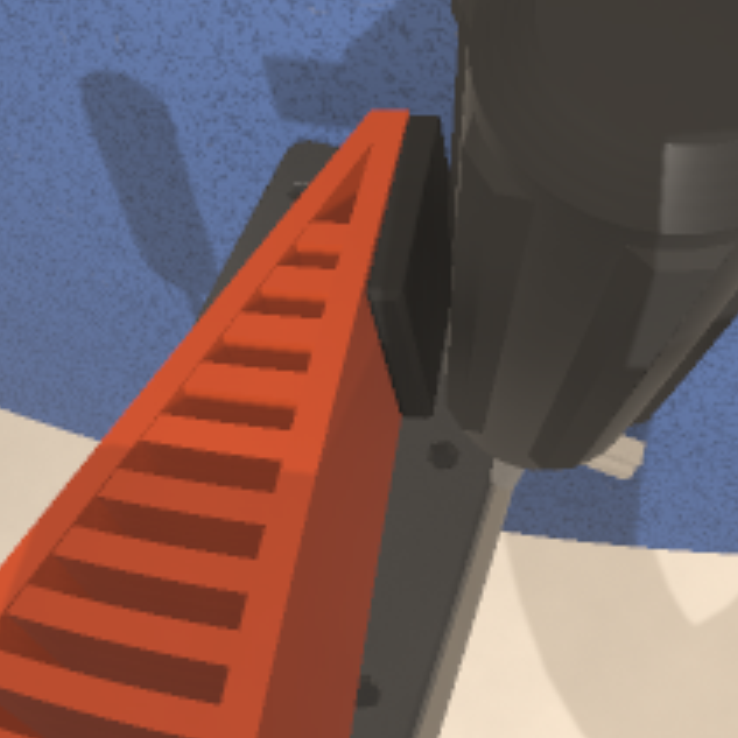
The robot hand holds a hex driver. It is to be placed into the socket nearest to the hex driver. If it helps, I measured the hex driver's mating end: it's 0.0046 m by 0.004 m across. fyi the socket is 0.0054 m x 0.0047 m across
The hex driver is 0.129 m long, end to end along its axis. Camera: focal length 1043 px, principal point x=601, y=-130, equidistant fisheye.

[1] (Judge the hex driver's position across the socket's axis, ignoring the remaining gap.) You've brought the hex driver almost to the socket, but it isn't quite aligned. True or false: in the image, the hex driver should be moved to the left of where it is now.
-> True

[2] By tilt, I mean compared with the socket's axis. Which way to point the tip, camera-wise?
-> Toward the camera.

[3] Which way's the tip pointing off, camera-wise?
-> Away from the camera.

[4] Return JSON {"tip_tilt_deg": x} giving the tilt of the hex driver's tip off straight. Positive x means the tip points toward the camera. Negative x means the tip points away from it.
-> {"tip_tilt_deg": -11}

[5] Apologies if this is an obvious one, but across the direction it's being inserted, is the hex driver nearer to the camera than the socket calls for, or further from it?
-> nearer

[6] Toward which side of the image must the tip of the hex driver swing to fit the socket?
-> Right
